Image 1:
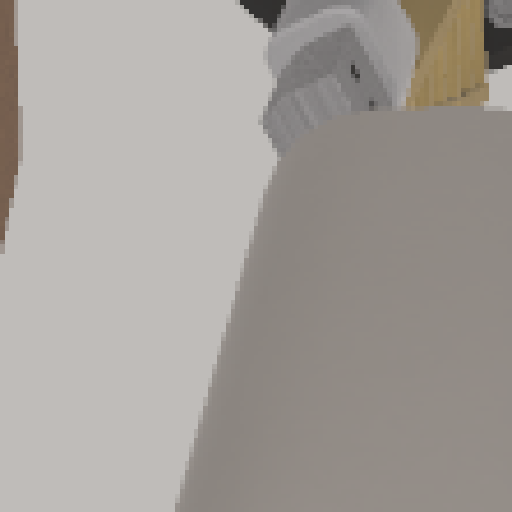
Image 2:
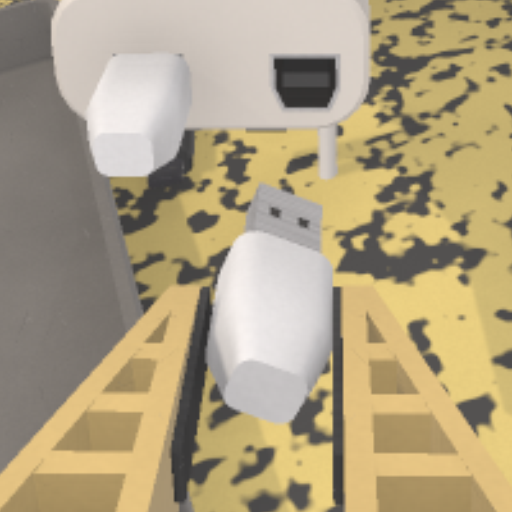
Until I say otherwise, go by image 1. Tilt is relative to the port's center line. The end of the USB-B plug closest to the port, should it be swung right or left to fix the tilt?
It should be swung right.

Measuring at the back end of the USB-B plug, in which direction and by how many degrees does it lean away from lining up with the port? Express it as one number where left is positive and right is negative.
-2°

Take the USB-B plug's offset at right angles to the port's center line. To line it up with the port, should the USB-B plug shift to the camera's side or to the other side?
the camera's side

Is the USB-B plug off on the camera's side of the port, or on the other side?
the other side

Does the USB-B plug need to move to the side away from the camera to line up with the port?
No

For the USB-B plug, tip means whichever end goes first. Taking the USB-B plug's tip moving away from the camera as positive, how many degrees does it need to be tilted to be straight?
-2°

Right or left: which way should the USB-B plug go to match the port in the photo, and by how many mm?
Right, 5.8 mm

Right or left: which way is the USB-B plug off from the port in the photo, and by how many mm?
Left, 5.8 mm
